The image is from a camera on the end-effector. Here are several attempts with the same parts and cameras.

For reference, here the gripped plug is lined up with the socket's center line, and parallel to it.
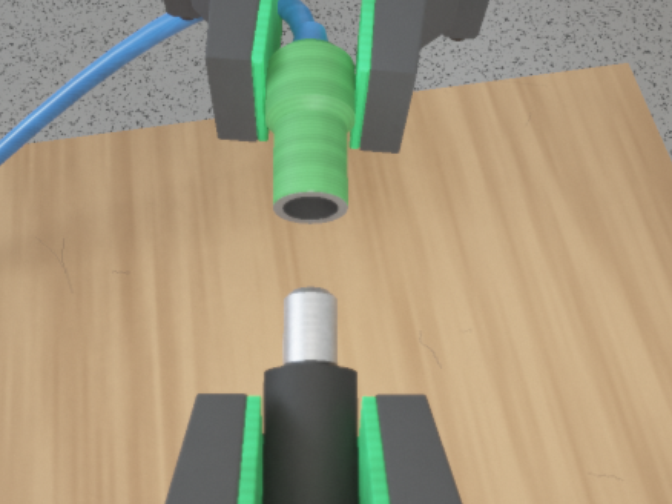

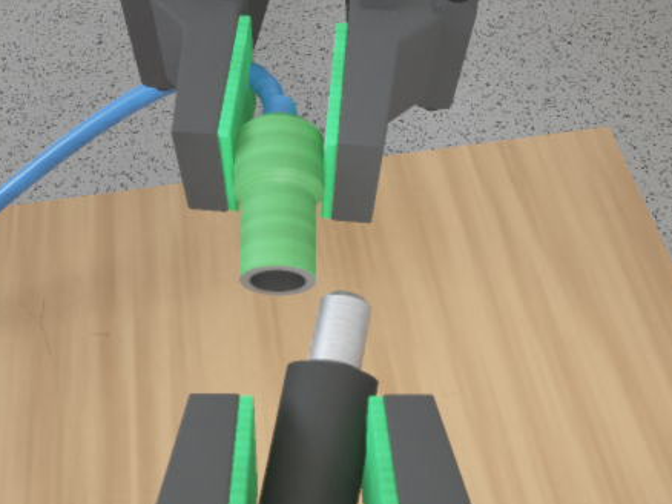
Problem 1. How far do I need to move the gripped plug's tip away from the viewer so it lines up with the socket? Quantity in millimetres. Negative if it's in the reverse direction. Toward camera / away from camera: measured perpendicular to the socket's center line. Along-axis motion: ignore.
-1
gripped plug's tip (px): (347, 298)
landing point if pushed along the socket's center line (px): (346, 284)
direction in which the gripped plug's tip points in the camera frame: [0.19, -0.94, 0.27]

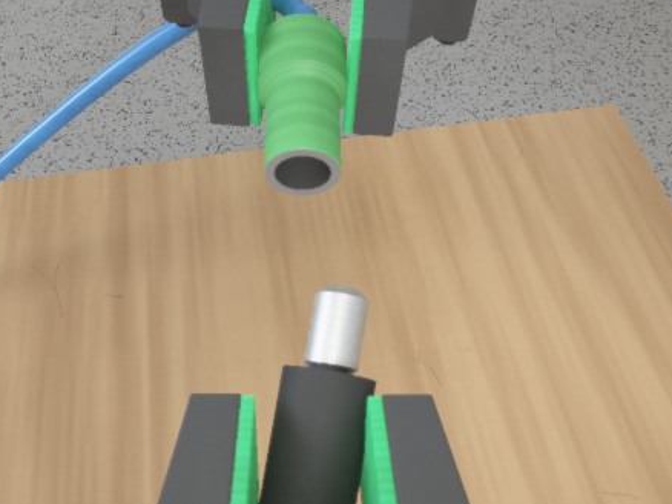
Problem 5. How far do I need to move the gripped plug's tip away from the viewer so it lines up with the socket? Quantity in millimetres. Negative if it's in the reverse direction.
-4
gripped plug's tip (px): (343, 290)
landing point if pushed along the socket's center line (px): (341, 185)
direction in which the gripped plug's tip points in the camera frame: [0.17, -0.98, 0.09]

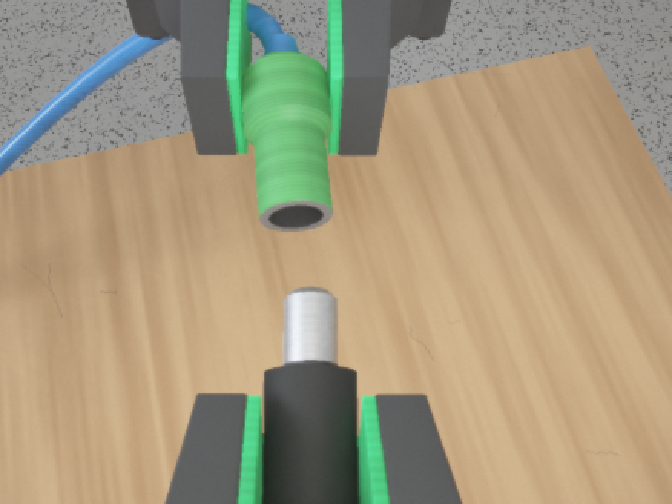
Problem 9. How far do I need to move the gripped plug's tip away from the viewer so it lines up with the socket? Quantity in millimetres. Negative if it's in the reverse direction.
+2
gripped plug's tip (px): (310, 292)
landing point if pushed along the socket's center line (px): (303, 211)
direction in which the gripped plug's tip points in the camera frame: [0.00, -0.98, 0.22]

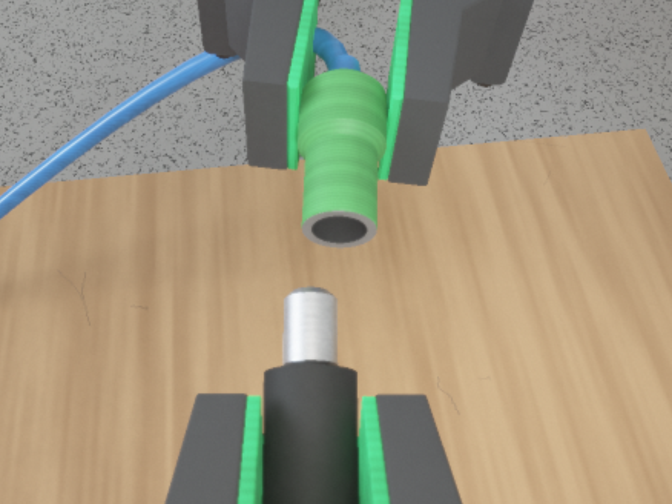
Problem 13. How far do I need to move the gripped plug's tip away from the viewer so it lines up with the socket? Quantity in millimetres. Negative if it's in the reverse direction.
0
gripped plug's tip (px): (310, 292)
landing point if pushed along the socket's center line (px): (313, 230)
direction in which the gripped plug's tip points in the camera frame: [0.00, -0.98, 0.22]

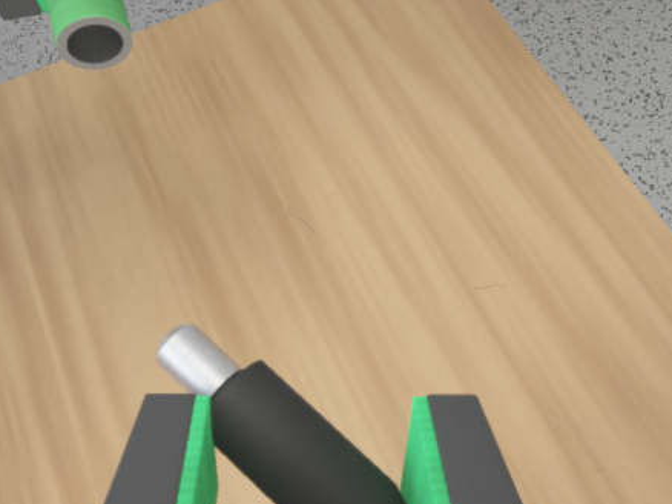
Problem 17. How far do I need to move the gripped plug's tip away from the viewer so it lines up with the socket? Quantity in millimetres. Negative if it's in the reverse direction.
-6
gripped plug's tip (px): (171, 338)
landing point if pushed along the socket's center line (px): (105, 65)
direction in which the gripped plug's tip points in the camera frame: [-0.73, -0.66, 0.16]

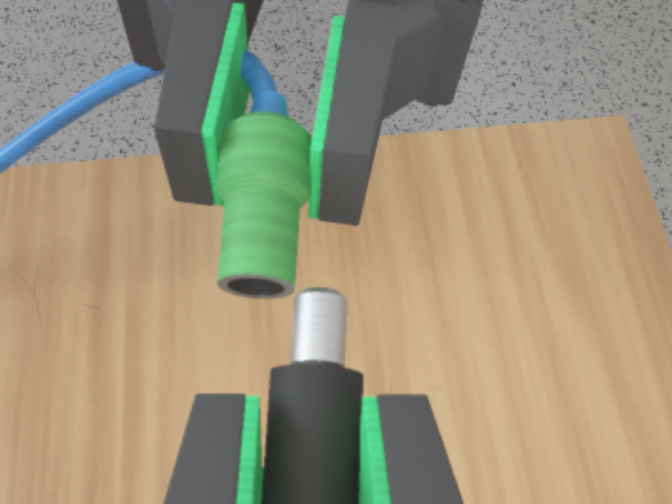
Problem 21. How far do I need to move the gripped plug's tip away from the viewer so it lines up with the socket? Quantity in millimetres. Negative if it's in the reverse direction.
0
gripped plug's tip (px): (321, 292)
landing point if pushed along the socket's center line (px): (321, 292)
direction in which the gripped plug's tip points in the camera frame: [0.06, -0.98, 0.21]

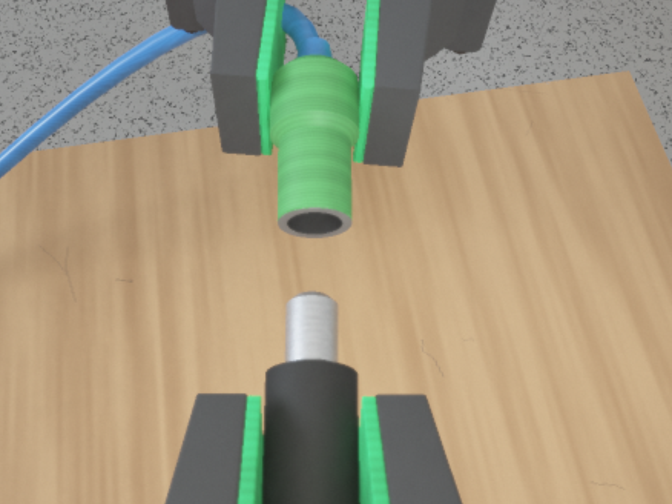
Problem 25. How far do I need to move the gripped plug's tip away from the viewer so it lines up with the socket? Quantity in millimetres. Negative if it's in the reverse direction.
-2
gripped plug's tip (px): (312, 299)
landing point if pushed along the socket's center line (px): (312, 228)
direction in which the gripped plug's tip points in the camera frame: [0.01, -0.94, 0.34]
